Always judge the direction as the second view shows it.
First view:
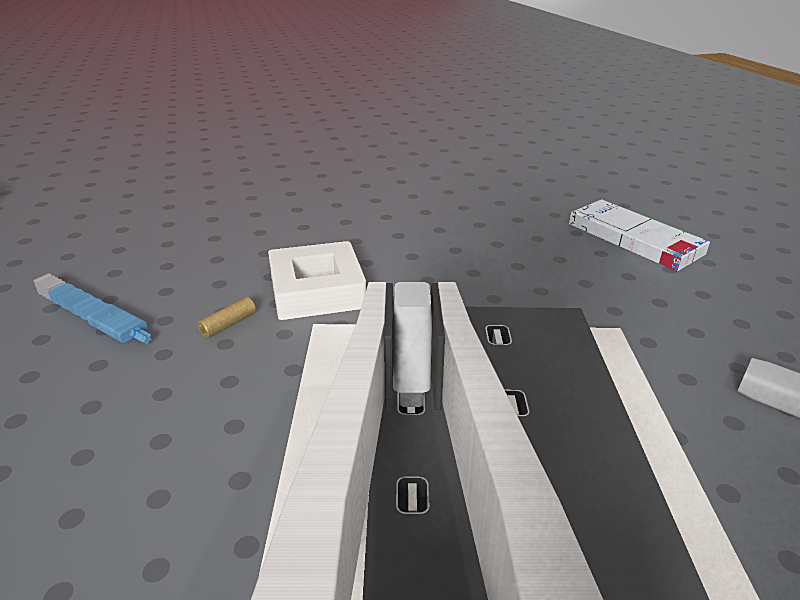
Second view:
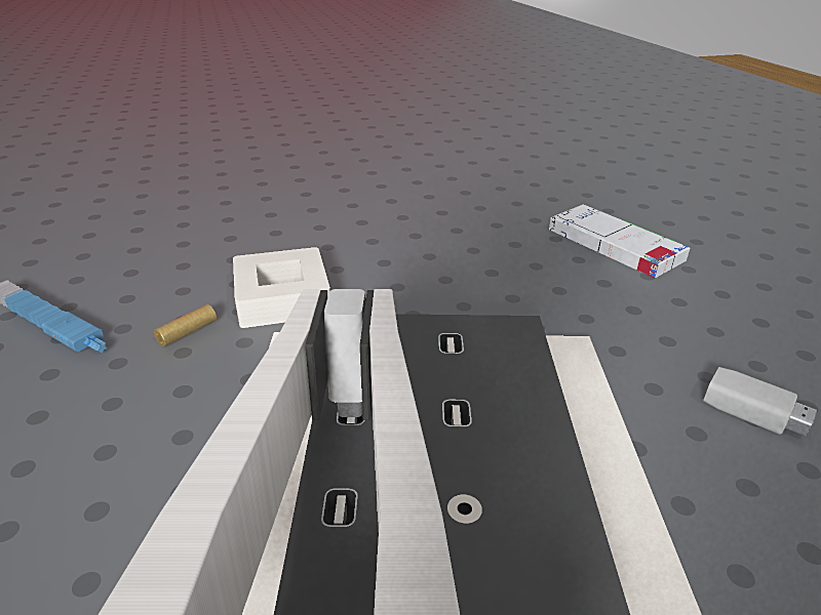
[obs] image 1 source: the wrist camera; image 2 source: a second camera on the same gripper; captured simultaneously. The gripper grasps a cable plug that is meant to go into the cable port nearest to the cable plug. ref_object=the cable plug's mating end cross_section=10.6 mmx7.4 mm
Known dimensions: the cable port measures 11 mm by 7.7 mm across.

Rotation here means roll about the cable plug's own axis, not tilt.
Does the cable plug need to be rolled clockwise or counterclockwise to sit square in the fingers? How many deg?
0°
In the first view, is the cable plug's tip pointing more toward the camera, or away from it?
Away
